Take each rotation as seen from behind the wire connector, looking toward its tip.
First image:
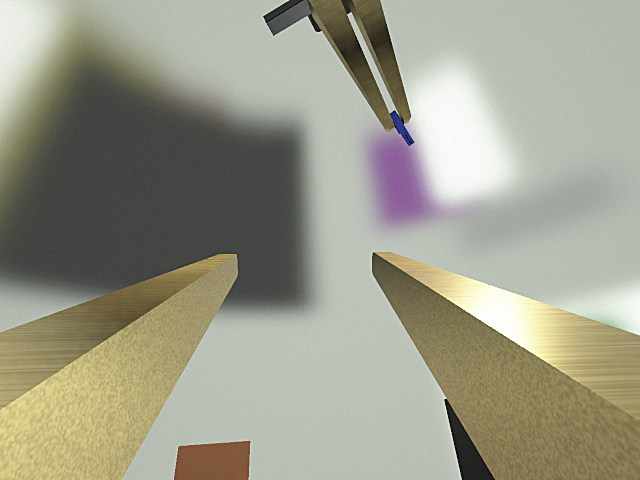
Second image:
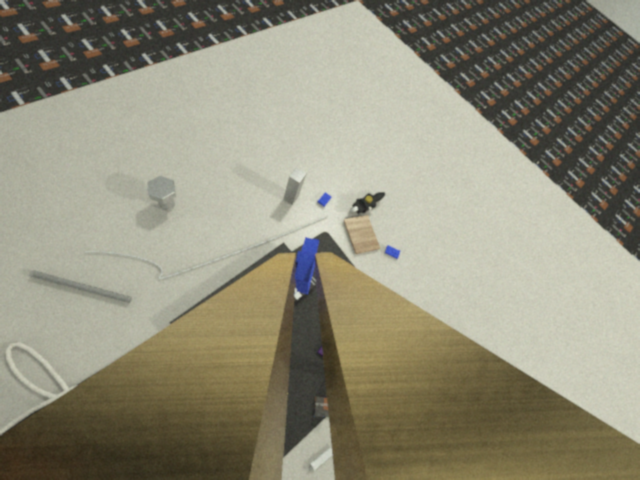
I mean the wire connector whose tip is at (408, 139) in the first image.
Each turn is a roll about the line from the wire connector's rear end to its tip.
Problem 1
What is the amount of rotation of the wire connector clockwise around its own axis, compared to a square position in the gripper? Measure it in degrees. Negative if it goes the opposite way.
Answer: 15

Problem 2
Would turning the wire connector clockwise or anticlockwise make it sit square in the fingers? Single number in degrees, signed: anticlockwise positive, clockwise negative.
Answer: 15
